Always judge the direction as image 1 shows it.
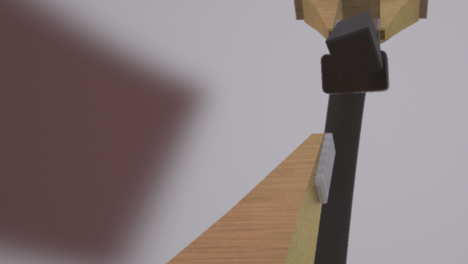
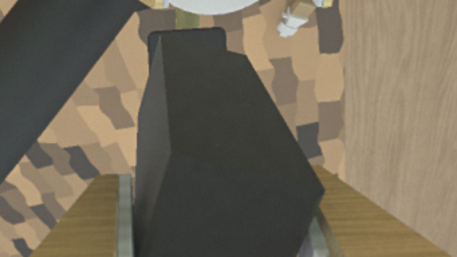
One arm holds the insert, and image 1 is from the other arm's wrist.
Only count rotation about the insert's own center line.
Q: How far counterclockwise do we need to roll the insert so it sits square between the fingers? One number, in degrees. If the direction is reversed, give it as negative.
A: -18

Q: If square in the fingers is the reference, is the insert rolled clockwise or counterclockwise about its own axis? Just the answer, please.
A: counterclockwise
